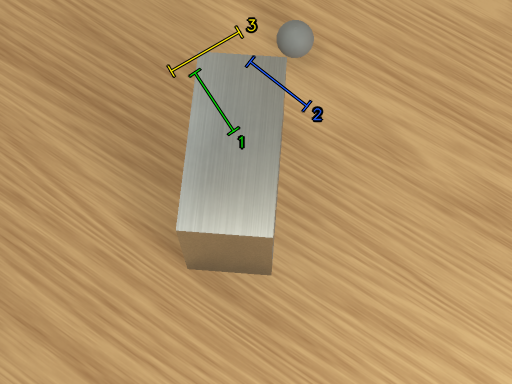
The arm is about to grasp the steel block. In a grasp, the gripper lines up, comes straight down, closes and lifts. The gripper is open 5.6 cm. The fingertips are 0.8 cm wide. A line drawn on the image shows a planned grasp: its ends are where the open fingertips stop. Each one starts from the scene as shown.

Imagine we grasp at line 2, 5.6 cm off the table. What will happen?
It slips out of the fingers as they lift.

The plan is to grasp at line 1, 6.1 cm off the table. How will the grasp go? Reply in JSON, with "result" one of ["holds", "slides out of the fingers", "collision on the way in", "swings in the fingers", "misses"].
{"result": "collision on the way in"}
